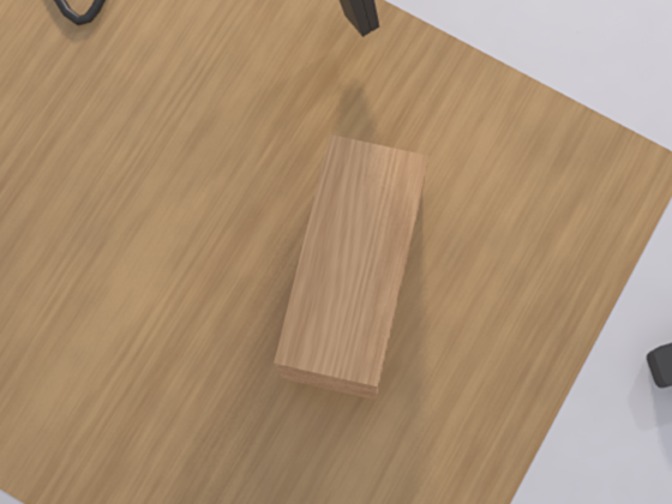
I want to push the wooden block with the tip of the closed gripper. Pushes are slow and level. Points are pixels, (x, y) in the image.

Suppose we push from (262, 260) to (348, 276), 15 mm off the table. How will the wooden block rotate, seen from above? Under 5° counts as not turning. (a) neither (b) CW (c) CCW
a
